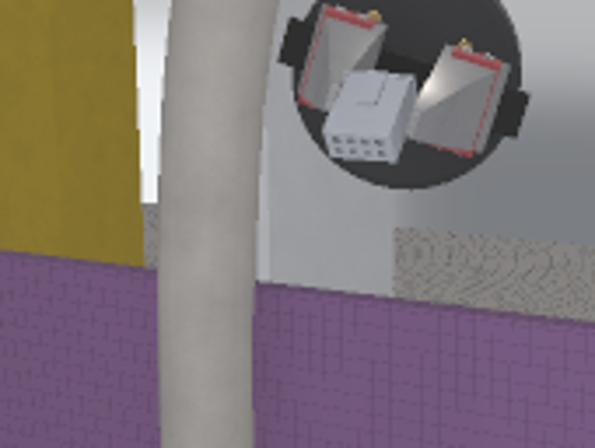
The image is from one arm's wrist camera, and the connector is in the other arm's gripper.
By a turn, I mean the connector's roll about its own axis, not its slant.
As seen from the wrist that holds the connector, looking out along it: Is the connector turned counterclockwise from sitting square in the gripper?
No

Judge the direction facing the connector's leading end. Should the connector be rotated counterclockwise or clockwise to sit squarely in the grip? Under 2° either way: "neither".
Clockwise

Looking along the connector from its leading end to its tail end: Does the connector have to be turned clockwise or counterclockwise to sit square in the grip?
Clockwise
